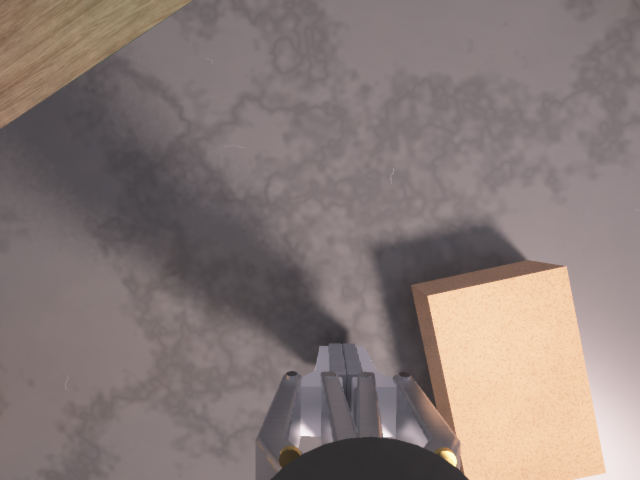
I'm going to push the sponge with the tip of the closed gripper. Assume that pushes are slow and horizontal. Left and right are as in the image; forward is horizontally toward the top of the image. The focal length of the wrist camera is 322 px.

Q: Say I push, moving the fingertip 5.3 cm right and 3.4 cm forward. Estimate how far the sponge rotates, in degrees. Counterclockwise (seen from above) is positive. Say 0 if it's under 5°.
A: -26

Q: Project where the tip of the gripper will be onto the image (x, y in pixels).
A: [445, 299]

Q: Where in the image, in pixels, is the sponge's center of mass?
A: [500, 371]
